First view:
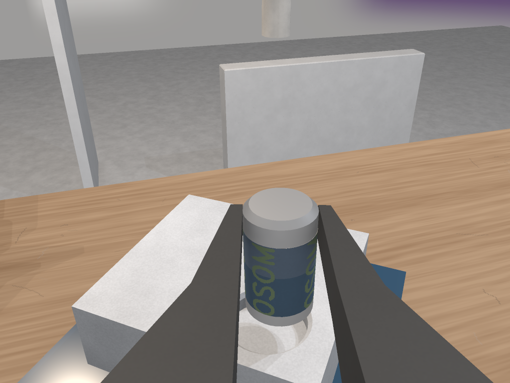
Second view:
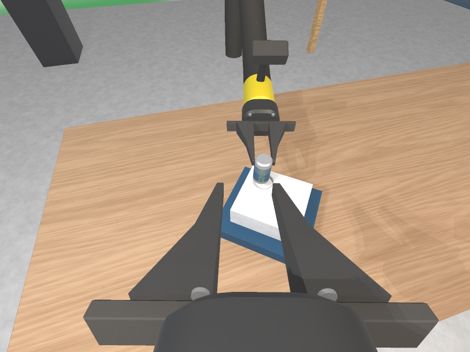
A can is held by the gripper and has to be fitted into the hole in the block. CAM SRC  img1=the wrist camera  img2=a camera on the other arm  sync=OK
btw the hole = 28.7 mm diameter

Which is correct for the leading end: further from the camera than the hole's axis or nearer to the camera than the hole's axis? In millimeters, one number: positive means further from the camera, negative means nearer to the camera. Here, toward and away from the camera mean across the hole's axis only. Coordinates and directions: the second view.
-1.4
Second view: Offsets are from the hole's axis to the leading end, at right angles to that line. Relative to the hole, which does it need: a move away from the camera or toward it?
away
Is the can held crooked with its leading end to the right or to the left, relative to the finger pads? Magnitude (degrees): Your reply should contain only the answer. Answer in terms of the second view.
2° left
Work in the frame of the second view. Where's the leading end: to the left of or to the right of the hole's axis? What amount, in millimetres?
3.8 mm left
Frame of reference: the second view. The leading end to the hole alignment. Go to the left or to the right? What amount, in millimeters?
3.8 mm right
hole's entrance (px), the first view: (267, 318)
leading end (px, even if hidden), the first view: (279, 305)
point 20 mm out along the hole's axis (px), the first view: (268, 274)
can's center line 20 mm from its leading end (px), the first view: (279, 259)
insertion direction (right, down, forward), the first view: [0.00, 0.86, 0.50]
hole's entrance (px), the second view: (263, 180)
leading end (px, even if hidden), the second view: (260, 178)
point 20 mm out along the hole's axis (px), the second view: (264, 171)
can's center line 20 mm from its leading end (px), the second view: (262, 169)
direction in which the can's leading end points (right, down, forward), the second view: [-0.02, 0.62, 0.78]
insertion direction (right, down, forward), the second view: [0.00, 0.63, 0.78]
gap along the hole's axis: 5.4 mm
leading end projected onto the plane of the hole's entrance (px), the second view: (260, 180)
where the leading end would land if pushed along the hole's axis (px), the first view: (278, 316)
